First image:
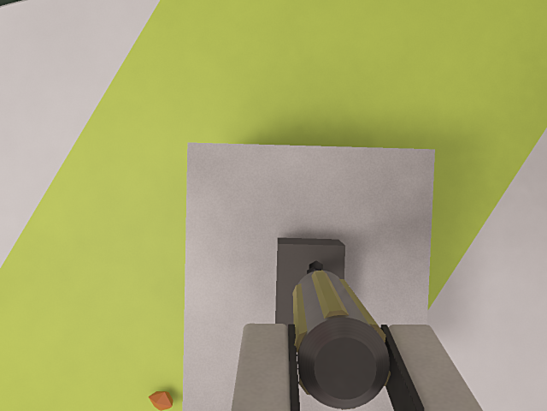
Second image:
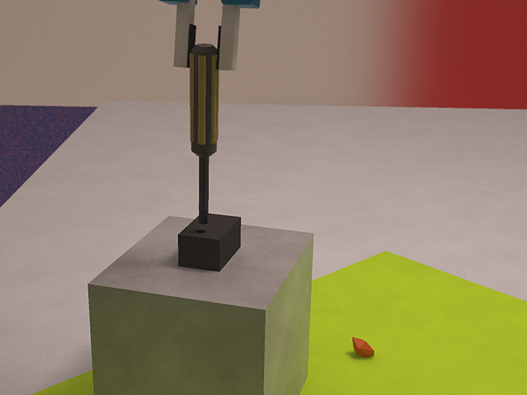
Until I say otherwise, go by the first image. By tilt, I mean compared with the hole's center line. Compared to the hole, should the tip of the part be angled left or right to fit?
Left.

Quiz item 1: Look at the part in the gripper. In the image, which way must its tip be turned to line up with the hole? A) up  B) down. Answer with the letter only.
A

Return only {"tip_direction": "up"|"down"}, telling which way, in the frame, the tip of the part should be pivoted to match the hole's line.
{"tip_direction": "up"}

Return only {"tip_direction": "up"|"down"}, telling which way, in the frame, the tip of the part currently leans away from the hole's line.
{"tip_direction": "down"}

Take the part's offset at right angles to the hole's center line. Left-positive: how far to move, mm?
-1.6 mm

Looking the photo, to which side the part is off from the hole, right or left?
Left

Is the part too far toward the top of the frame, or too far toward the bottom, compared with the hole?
Too far toward the bottom

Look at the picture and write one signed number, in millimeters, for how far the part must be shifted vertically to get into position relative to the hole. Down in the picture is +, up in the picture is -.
-1.4 mm
